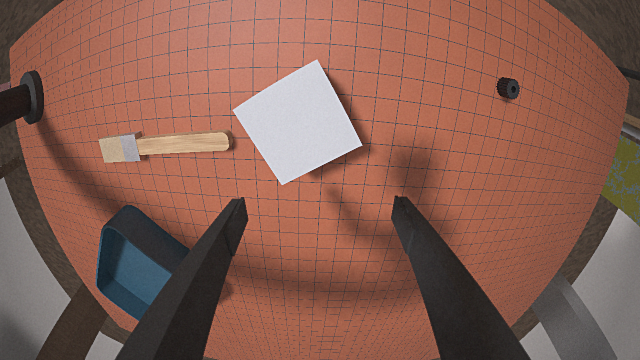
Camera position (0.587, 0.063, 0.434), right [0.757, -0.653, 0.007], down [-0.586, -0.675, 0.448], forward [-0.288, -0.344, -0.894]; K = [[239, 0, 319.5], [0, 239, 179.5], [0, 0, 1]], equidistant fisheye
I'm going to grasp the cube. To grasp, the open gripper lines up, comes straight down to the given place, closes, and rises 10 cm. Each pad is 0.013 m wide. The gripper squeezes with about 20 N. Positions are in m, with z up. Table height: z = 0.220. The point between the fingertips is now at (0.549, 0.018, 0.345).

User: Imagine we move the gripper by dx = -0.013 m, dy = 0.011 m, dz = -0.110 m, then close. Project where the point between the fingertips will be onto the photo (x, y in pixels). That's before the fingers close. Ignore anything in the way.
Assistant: (299, 138)

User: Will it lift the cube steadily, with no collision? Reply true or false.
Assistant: false
